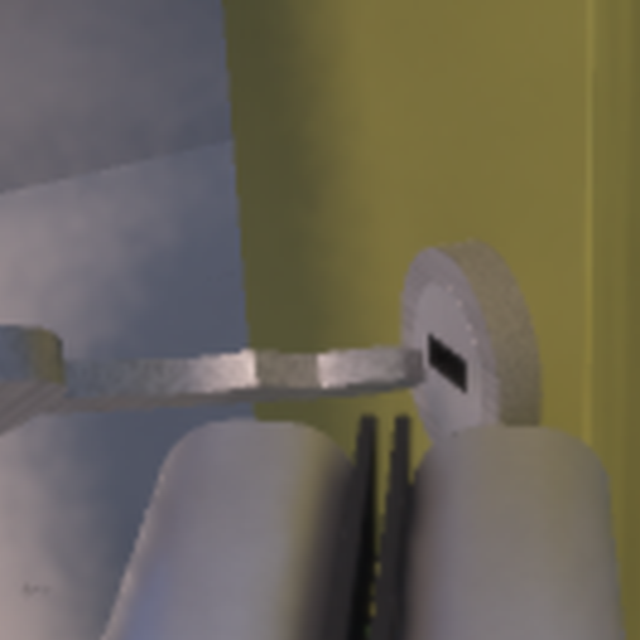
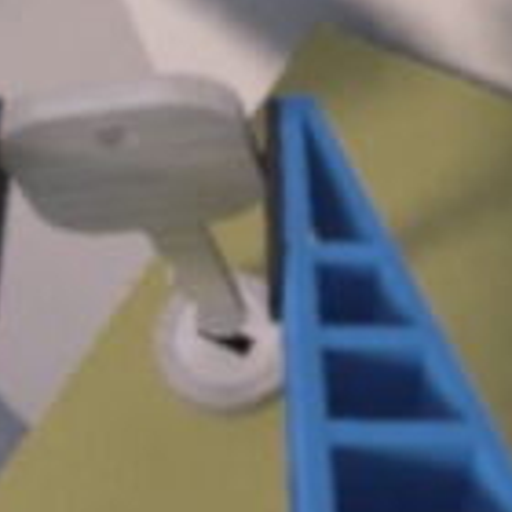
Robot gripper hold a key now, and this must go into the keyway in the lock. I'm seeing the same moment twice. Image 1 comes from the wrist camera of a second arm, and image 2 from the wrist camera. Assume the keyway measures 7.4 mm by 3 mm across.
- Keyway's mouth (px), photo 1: (447, 362)
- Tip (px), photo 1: (418, 368)
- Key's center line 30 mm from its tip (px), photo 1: (62, 387)
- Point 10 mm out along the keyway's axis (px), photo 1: (334, 385)
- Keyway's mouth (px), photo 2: (226, 336)
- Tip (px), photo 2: (224, 326)
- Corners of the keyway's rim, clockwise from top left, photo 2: (207, 315), (256, 340), (245, 359), (195, 333)
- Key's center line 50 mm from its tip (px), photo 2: (121, 133)
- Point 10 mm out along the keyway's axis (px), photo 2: (220, 296)
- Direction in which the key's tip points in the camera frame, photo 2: [0.22, 0.61, 0.76]
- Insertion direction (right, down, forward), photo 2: [0.08, 0.70, 0.70]
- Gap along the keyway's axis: 3 mm
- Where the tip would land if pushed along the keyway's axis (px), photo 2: (225, 336)
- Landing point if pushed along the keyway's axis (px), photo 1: (447, 362)

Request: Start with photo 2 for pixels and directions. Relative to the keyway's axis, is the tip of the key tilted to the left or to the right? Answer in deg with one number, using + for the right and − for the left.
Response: +8.9

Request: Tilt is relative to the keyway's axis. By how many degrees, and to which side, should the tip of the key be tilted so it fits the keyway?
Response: 8.9° to the left

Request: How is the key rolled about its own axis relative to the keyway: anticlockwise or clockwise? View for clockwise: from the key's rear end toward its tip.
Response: Anticlockwise

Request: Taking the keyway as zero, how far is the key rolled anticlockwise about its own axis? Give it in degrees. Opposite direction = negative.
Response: +31.5
